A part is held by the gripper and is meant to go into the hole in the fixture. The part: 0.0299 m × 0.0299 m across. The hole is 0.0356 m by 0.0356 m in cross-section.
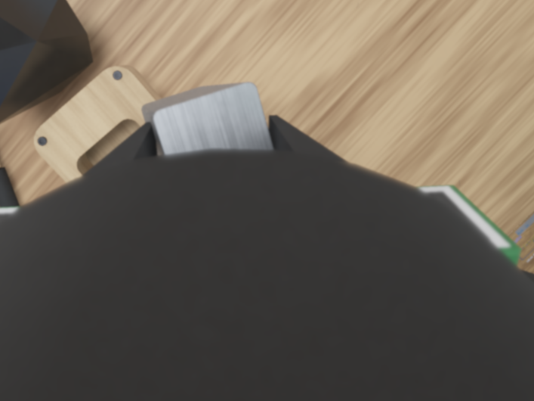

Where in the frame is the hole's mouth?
(126, 167)

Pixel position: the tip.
(183, 128)

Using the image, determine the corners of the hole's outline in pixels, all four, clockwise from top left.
(71, 163), (129, 113), (180, 171), (123, 218)

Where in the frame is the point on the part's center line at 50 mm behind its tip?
(203, 139)

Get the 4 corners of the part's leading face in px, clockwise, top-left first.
(139, 105), (206, 84), (225, 150), (161, 171)

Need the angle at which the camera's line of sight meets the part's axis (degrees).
9°

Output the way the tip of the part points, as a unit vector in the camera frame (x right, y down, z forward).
[-0.16, -0.14, 0.98]

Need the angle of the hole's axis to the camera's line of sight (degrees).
14°

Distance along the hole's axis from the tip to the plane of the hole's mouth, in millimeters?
Can't tell exactly from nearly end-on: roughly 0 to 20 mm. A look from the side would help.

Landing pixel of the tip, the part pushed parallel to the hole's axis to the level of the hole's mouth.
(182, 123)

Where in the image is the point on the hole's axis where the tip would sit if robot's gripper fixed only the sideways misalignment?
(123, 175)

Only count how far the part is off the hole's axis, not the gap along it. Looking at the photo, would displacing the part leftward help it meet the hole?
Yes

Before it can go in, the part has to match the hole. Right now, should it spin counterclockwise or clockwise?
counterclockwise

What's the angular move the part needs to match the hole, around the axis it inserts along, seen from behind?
23 degrees counterclockwise

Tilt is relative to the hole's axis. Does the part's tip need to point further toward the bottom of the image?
No

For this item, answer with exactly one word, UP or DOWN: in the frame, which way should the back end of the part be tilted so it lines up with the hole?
DOWN

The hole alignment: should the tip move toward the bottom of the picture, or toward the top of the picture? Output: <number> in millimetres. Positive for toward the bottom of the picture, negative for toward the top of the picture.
20

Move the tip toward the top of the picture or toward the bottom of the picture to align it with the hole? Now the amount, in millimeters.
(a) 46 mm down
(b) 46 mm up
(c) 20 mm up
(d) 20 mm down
d

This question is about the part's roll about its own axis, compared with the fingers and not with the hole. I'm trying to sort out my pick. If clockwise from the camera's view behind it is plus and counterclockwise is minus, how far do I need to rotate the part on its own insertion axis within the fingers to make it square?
14°

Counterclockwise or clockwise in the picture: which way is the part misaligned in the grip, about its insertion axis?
counterclockwise

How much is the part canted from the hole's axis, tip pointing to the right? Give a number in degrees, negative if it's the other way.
-6
